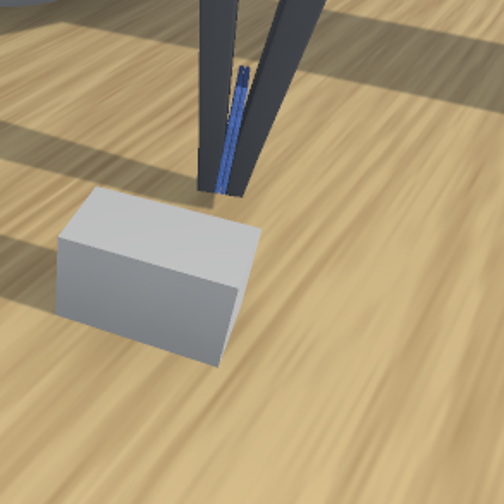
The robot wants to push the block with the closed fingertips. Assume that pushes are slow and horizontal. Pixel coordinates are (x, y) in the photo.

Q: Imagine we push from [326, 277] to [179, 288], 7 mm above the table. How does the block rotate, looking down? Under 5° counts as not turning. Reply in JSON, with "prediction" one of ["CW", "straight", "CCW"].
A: {"prediction": "straight"}
